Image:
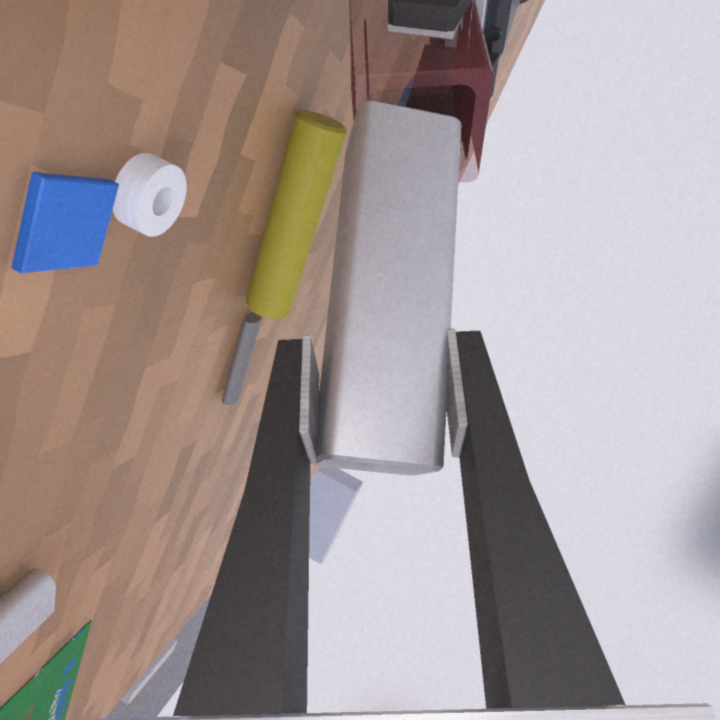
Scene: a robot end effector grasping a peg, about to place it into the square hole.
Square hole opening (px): (419, 134)
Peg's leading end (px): (400, 138)
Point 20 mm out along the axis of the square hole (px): (425, 183)
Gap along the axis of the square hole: 4.7 mm
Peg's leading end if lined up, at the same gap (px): (421, 145)
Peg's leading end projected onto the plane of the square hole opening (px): (399, 128)

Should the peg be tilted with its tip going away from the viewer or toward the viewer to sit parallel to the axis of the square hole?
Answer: Away

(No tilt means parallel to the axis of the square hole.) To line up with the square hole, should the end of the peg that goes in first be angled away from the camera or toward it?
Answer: away

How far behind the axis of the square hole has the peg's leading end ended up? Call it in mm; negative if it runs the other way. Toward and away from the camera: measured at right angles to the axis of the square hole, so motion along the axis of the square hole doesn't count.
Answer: -3.1

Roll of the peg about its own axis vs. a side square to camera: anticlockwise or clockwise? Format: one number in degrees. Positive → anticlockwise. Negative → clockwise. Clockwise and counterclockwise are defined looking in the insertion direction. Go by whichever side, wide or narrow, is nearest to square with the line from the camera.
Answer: -10.9

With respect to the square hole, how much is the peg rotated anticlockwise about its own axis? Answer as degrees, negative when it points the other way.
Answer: -13.7

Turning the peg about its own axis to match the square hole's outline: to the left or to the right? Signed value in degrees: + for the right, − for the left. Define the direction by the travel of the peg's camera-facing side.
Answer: -13.7

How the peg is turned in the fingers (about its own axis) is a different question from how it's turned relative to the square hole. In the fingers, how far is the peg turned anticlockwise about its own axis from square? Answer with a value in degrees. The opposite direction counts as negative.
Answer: -12.6

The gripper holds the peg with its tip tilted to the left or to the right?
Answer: The tip is tilted to the right.

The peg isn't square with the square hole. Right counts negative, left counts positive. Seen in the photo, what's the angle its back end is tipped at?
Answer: 8.9°
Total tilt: 18.4°
